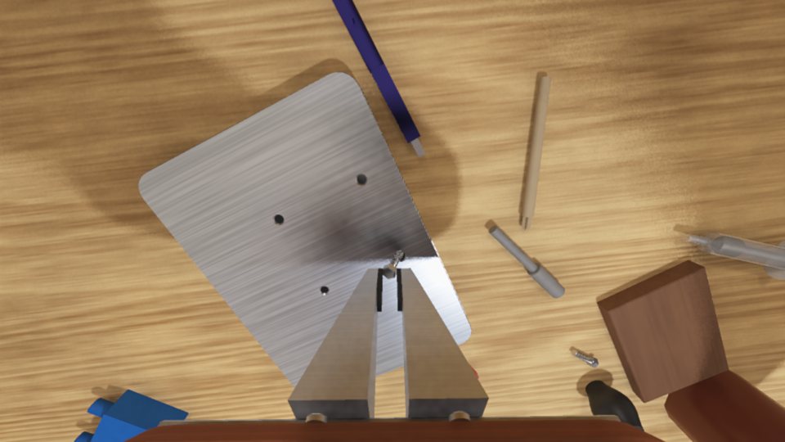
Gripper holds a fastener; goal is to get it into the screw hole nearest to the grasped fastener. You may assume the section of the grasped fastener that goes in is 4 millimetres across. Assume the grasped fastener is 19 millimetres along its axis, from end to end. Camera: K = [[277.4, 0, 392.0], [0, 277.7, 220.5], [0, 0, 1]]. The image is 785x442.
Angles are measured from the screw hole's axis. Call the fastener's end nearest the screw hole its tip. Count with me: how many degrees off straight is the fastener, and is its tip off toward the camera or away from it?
3 degrees, toward the camera.

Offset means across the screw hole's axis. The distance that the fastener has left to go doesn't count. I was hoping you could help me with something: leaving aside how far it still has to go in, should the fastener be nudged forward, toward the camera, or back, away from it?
back

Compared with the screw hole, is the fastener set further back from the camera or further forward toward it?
Further forward

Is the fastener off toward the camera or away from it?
toward

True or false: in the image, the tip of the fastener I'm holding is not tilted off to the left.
True
